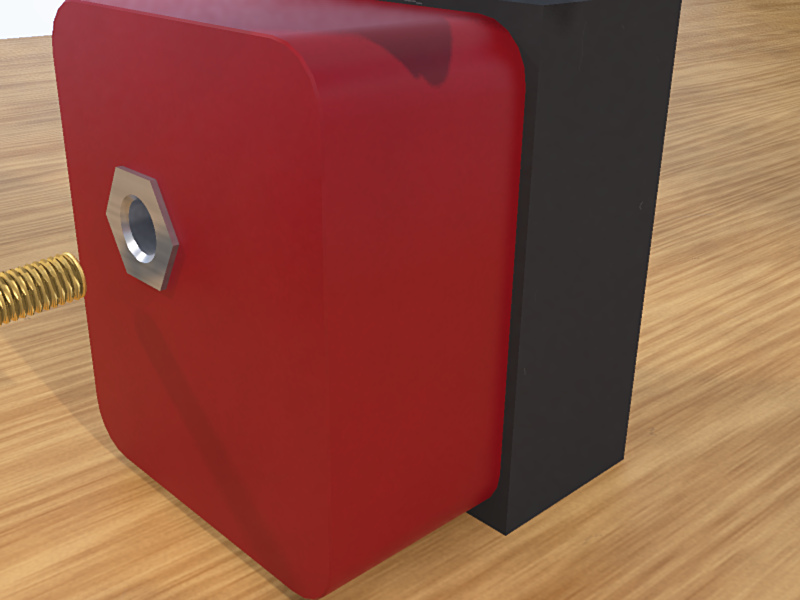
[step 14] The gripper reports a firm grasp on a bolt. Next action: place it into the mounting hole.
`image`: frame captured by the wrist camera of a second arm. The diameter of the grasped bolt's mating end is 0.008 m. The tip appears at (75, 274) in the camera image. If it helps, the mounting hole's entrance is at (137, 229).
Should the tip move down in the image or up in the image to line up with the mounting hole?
up
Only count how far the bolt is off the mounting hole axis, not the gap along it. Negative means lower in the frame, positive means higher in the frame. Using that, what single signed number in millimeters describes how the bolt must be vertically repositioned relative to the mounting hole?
+4.5 mm
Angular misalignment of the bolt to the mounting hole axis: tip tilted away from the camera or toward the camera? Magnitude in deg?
toward, 1.0°
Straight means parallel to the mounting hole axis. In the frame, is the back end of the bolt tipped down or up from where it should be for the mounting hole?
down
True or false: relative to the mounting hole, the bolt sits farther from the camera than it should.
True
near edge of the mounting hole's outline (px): (150, 225)
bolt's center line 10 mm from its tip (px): (14, 294)
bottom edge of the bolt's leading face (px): (83, 297)
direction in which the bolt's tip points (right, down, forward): [0.72, -0.32, 0.62]
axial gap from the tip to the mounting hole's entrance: 5.1 mm
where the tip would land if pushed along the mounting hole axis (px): (104, 266)
